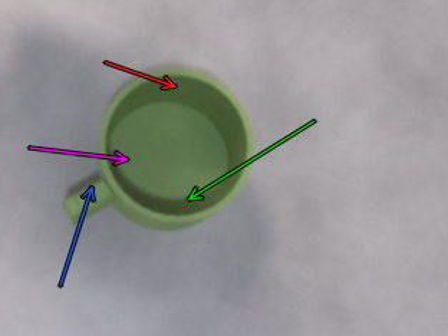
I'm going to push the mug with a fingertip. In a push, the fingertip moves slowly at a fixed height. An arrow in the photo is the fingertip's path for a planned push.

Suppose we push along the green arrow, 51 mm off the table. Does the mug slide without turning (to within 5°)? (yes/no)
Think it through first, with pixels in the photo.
The push goes from [314, 121] to [189, 199].
In the photo, it goes mostly left.
The center of mass is at [161, 161]. Projected to the push's height, it's at [164, 156].
The push's line passes below the center of mass.
Pushing left, below the center of mass, turns it clockwise.
Answer: no
